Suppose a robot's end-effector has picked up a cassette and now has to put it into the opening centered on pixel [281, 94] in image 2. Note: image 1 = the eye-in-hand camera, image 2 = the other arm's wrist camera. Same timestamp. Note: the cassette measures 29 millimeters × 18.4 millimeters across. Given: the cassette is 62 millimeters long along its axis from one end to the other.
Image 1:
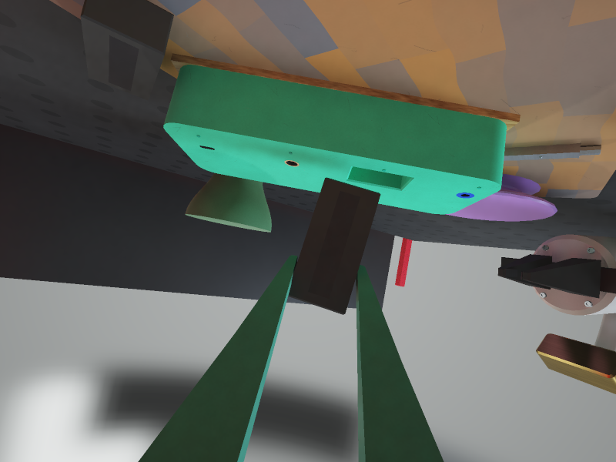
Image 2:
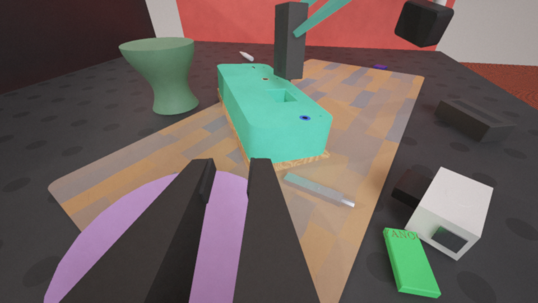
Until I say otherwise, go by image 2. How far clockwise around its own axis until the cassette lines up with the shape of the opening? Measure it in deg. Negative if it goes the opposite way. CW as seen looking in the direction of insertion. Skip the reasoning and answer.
3

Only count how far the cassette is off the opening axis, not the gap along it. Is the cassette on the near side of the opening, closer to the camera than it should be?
No

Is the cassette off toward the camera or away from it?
away

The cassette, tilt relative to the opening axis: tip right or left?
right

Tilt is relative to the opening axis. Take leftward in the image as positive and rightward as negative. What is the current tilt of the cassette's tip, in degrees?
-4°

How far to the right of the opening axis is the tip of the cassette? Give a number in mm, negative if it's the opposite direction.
3.7

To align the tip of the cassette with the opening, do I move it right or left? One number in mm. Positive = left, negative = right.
3.7

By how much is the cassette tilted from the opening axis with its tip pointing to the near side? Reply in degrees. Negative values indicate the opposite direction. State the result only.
6

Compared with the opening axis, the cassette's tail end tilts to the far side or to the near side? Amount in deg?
6° to the far side
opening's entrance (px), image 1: [377, 179]
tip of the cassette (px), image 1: [351, 190]
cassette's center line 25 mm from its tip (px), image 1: [337, 234]
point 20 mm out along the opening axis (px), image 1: [372, 212]
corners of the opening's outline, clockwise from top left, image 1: [352, 167], [412, 178], [400, 190], [347, 180]
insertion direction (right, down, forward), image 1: [0.19, -0.97, 0.17]
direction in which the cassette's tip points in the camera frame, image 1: [0.31, -0.94, 0.15]
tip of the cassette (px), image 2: [287, 76]
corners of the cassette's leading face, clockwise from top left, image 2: [274, 75], [288, 74], [301, 79], [285, 79]
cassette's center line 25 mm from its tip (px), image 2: [288, 49]
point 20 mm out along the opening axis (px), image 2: [283, 74]
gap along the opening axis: 12.8 mm
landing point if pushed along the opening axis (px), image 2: [285, 89]
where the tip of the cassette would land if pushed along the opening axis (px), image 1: [355, 167]

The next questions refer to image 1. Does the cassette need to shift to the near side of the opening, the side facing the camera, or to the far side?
far

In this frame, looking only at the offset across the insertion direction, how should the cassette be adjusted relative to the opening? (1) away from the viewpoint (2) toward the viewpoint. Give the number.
1

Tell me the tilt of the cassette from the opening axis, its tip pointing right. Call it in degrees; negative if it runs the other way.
7
